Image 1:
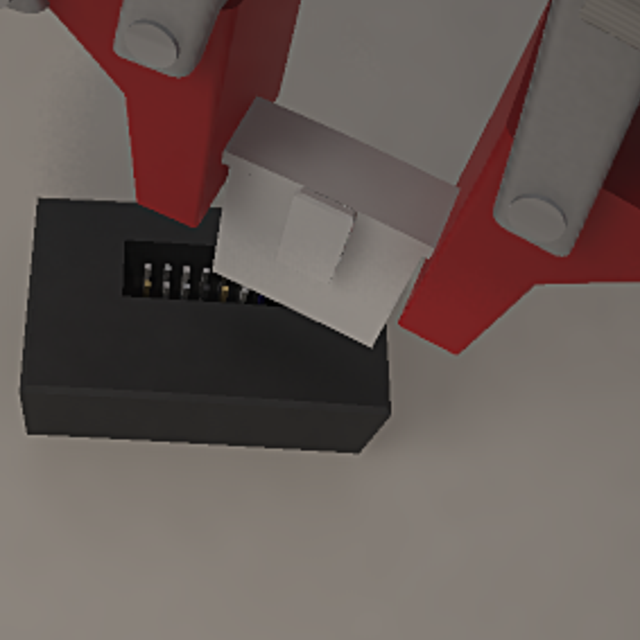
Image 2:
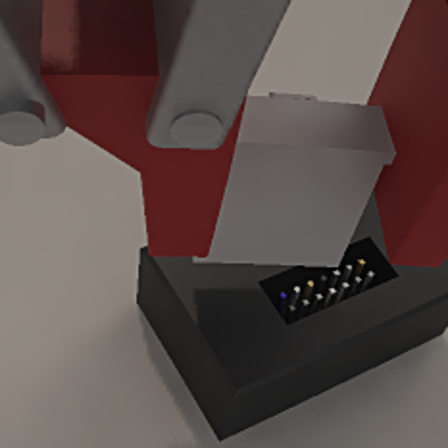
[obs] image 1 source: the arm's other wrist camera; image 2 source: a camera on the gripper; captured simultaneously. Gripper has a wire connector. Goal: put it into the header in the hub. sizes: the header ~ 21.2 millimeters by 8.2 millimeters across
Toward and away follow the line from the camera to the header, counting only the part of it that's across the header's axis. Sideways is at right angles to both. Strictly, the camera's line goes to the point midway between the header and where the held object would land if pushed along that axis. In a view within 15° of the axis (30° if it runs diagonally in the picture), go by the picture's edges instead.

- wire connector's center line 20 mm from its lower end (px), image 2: (294, 145)
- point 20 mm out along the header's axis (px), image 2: (365, 193)
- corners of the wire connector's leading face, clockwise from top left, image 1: (238, 225), (393, 299), (370, 349), (212, 272)
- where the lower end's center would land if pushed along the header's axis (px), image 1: (290, 315)
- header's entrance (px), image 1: (207, 272)
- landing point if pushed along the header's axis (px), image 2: (254, 276)
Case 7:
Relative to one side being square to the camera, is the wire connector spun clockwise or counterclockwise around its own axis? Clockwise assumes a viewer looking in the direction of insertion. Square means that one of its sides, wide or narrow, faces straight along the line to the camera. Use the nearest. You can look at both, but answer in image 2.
counterclockwise
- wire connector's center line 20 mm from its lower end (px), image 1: (336, 191)
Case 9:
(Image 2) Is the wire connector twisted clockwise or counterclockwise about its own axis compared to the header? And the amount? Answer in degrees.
clockwise, 25 deg
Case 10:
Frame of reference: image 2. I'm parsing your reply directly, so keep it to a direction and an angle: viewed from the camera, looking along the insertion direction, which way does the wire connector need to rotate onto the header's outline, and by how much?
counterclockwise 25°
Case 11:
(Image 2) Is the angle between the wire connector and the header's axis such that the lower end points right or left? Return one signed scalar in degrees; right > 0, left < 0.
-1
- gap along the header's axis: 8.1 mm
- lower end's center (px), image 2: (263, 243)
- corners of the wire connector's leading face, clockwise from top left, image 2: (188, 220), (328, 226), (337, 268), (192, 263)
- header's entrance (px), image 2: (330, 278)
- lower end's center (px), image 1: (303, 285)
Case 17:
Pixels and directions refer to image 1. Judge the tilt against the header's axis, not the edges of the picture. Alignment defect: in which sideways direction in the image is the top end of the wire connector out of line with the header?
Left
